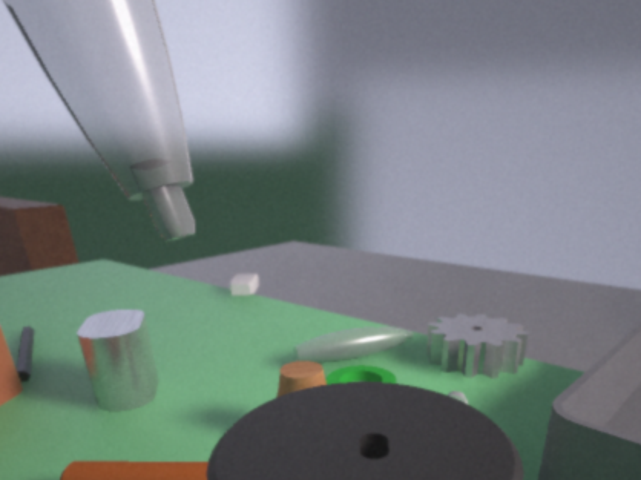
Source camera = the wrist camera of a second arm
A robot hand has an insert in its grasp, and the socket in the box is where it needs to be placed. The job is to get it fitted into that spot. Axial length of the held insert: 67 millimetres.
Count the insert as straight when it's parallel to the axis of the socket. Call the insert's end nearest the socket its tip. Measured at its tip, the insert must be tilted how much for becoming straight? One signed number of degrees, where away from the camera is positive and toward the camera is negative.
+8°
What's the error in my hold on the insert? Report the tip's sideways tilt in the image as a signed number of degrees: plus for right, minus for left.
15°
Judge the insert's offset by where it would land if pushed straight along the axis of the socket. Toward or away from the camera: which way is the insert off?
Away from the camera
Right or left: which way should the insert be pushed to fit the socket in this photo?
It should be pushed to the right.
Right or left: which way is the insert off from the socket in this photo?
It's off to the left.
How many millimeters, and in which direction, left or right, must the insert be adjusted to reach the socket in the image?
23.9 mm, right
